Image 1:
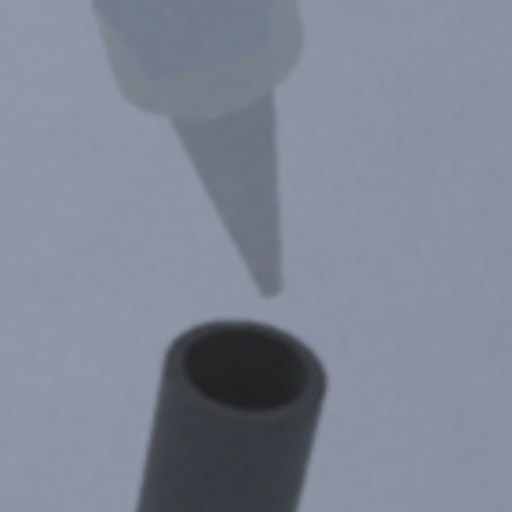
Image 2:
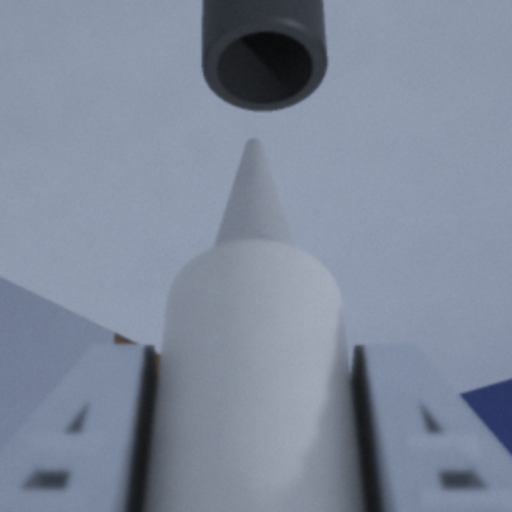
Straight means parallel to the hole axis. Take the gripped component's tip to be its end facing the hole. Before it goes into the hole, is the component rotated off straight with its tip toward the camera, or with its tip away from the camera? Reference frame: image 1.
It's rotated with its tip away from the camera.
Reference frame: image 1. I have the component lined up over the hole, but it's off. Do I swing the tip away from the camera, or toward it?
Toward the camera.
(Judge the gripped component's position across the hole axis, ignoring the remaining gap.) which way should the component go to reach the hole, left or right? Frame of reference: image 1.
left
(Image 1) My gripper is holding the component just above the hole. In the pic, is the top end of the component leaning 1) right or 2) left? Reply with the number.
2
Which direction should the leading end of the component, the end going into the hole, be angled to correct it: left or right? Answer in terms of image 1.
left
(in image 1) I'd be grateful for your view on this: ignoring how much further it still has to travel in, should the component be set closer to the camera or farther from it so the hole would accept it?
farther
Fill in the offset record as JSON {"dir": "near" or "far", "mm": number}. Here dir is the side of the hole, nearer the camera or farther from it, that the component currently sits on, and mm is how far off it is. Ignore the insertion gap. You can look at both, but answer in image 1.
{"dir": "near", "mm": 1.3}
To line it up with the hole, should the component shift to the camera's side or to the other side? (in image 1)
the other side
